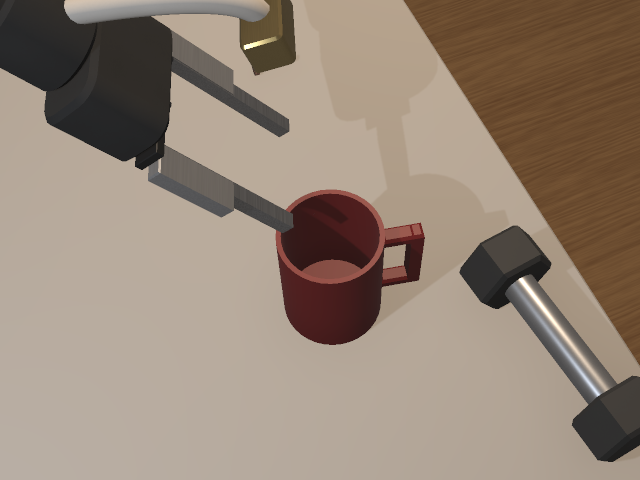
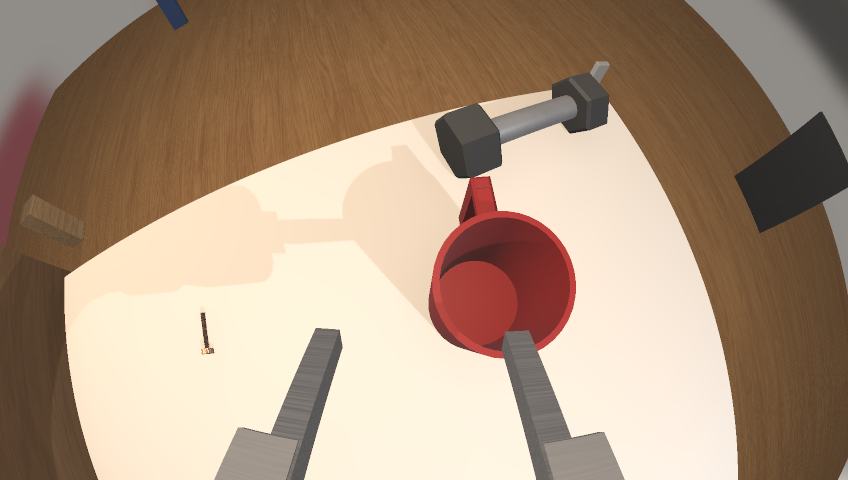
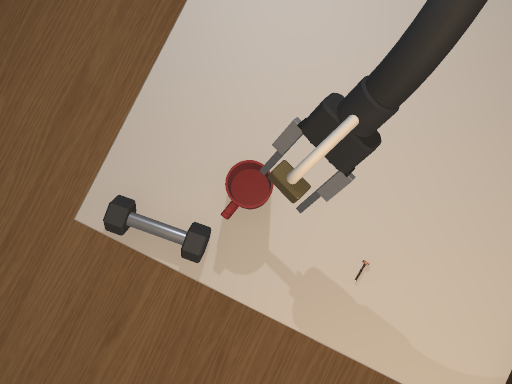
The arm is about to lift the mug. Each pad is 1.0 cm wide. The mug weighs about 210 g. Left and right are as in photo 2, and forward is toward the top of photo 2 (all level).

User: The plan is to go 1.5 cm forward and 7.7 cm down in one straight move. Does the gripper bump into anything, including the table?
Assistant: Yes
